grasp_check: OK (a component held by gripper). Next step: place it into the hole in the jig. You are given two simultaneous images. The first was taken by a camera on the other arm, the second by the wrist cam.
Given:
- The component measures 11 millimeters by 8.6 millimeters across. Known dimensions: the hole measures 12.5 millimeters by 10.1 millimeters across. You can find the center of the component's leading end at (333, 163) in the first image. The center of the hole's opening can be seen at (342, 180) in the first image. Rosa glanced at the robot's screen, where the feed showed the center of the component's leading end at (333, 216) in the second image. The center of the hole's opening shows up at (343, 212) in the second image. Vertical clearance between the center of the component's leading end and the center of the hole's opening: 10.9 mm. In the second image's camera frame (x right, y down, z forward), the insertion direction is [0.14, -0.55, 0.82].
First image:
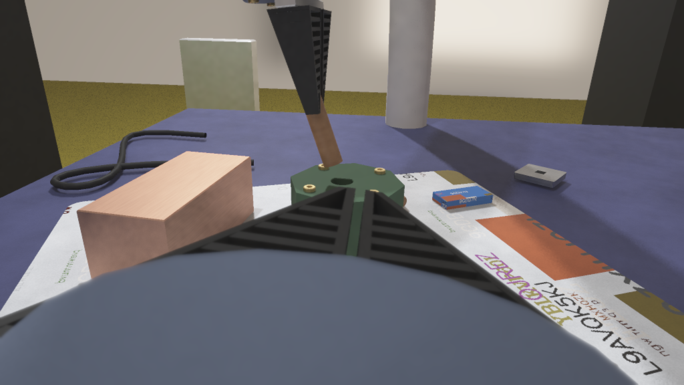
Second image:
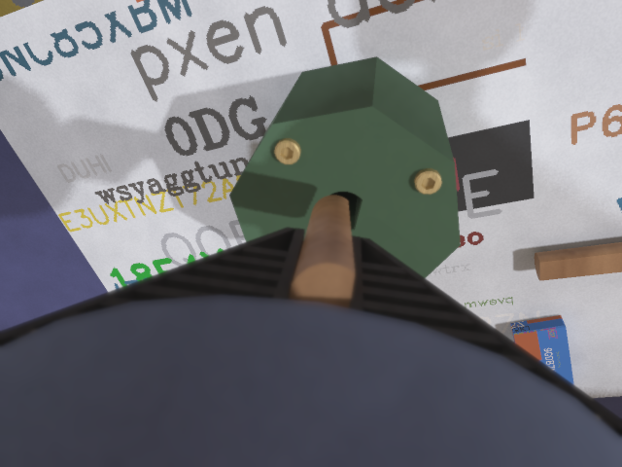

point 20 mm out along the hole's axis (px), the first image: (342, 146)
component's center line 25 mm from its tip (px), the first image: (318, 120)
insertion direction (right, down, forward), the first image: [-0.02, 0.93, 0.38]
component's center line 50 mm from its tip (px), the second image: (328, 288)
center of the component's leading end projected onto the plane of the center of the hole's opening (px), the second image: (337, 195)
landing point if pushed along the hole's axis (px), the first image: (333, 181)
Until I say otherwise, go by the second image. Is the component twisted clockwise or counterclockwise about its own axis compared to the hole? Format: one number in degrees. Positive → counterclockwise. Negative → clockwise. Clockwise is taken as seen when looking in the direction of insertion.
4
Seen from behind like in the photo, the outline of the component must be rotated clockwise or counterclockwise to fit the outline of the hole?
clockwise
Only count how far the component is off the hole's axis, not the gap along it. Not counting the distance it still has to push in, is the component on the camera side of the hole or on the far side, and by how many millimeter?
On the camera side, 5 mm.
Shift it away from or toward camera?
Away
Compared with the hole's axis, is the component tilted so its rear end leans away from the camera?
no
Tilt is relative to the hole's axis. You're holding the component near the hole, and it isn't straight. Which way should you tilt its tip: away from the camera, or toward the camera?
toward
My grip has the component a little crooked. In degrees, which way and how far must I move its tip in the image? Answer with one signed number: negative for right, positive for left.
-2°
